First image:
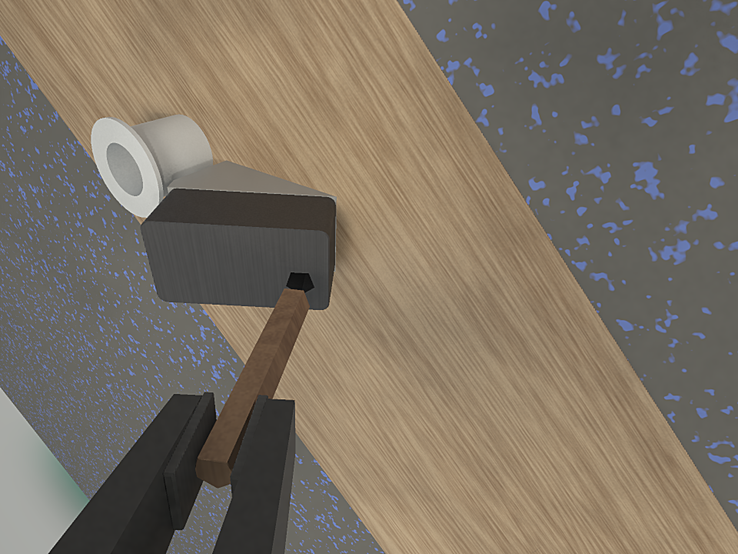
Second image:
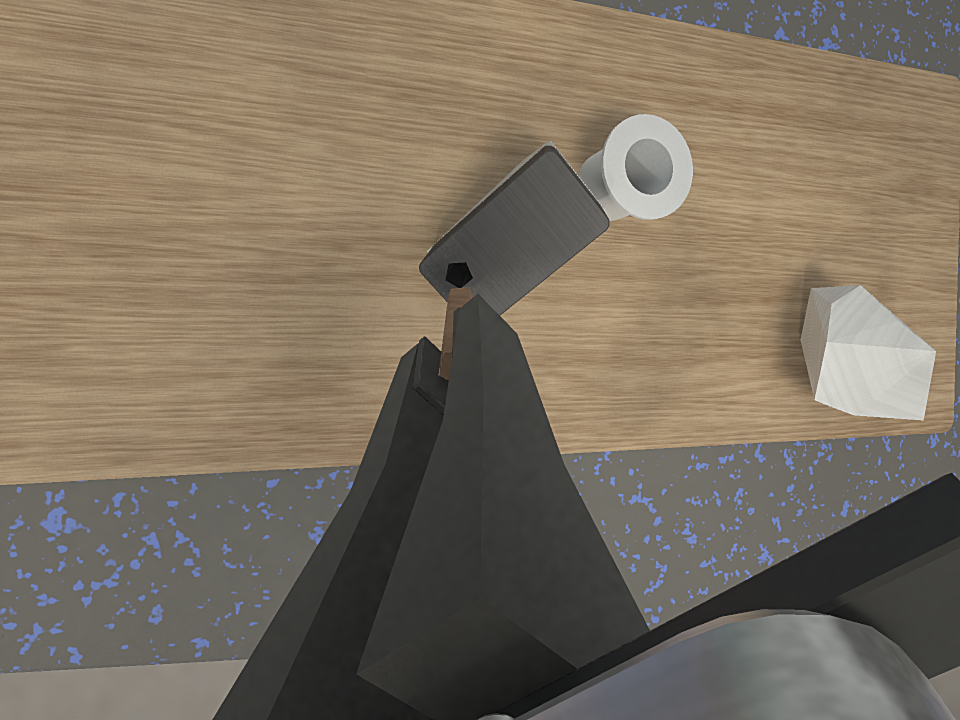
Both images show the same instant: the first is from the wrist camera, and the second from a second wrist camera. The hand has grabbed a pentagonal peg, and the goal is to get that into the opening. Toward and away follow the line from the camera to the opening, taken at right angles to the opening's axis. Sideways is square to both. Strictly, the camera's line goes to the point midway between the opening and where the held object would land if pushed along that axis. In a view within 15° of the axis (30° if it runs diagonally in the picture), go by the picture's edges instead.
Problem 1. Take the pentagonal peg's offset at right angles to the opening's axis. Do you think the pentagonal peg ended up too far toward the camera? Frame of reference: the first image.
Yes
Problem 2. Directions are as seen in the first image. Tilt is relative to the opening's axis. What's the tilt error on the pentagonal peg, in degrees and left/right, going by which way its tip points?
6.7° right
